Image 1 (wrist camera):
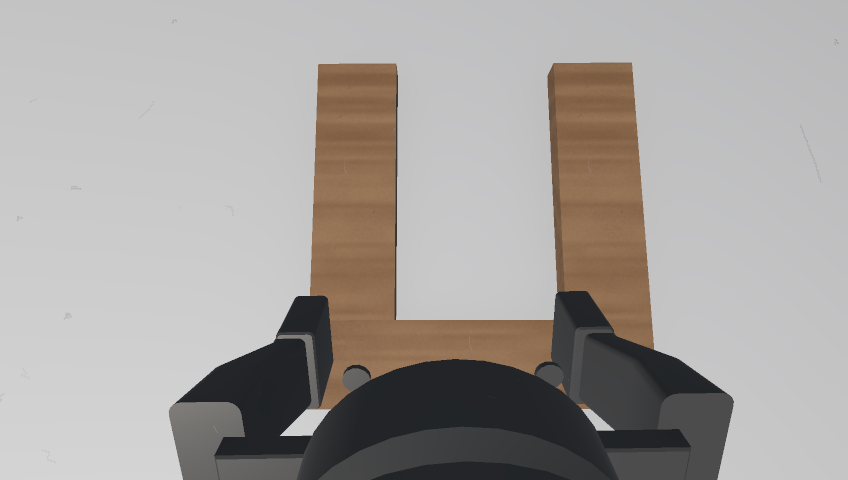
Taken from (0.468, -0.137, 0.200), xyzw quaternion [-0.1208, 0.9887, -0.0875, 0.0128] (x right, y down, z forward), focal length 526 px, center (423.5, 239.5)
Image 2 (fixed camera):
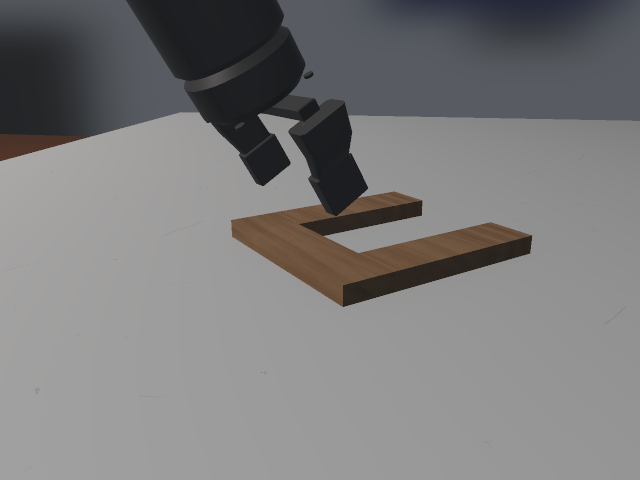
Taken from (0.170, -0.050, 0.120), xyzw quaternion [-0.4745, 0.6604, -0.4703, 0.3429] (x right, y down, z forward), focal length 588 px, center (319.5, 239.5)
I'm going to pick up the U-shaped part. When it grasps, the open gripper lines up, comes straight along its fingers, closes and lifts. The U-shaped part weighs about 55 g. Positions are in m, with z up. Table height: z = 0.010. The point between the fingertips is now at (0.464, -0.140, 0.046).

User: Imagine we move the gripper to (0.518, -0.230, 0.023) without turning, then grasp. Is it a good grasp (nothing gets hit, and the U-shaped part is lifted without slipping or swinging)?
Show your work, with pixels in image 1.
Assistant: Open fingertips: (267, 53) and (442, 50)
Their height above the table: 0.013 m
Way in: clear.
The fingers overlap it by 0.003 m from their tips.
Width at the pads: 0.028 m
Once gripped, the pads press on it head-on.
Weight: about 55 g
Center of mass: (477, 253)
The pads can hold that.
Answer: Yes.

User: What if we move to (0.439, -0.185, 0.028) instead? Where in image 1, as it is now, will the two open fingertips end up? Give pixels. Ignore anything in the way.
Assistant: (447, 216) and (638, 212)

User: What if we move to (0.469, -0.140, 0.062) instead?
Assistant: (301, 323) and (547, 319)

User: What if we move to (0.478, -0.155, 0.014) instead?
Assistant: (320, 280) and (501, 277)

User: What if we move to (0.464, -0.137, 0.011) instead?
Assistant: (346, 338) and (527, 335)
